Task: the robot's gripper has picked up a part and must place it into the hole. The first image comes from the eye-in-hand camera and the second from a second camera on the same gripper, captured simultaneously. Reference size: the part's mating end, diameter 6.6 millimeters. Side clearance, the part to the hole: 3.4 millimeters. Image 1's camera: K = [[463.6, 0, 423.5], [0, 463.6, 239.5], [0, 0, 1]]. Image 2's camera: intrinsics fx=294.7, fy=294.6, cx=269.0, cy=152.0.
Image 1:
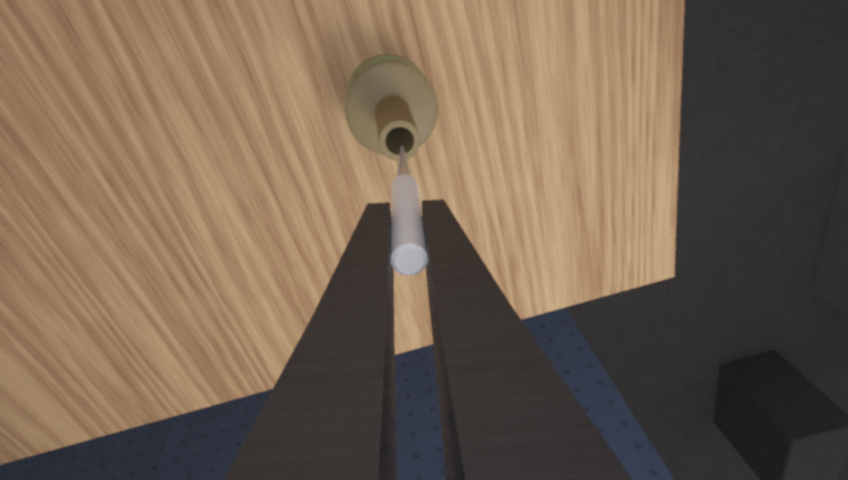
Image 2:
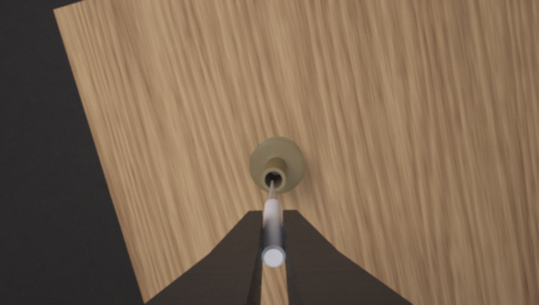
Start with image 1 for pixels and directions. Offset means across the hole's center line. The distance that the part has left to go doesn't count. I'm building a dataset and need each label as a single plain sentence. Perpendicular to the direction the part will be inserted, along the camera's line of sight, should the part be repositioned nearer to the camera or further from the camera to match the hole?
It should be repositioned nearer to the camera.
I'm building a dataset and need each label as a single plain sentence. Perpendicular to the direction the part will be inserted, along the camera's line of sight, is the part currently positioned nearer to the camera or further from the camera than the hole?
It is positioned further from the camera.
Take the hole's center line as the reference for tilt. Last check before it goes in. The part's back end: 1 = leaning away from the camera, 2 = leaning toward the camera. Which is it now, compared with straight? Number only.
2
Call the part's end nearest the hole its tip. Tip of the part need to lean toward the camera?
Yes
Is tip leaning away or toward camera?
away
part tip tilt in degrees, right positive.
3.0
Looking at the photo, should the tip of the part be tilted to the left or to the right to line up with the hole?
To the left.
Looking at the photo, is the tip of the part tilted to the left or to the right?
To the right.
